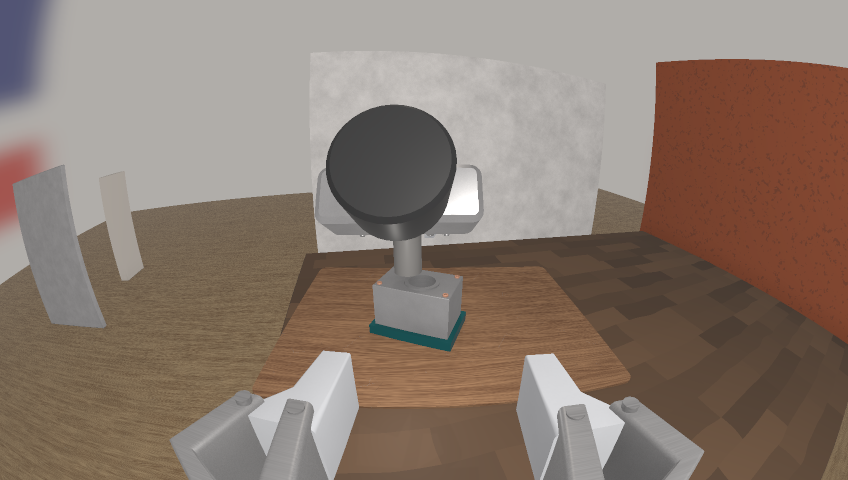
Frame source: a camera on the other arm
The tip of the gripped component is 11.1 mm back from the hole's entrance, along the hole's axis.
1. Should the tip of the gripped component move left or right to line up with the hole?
Right
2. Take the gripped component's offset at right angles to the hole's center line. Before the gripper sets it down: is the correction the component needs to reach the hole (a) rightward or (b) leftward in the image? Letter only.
a
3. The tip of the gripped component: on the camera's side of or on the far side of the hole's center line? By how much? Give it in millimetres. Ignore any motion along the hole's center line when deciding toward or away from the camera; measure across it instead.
Can't tell exactly from this view: somewhere between 4.0 mm to the camera's side and 7.0 mm to the far side. A closer look or another angle would help.
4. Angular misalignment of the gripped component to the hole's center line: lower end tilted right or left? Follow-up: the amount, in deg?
Right, 1 degree
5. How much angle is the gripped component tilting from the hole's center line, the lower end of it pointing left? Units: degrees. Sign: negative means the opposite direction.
-1
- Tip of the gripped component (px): (408, 271)
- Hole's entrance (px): (422, 280)
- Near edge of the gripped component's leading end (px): (407, 276)
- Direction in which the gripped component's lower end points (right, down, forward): [0.00, 0.95, 0.32]
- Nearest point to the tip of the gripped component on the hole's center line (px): (422, 271)
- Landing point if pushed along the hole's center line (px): (408, 280)
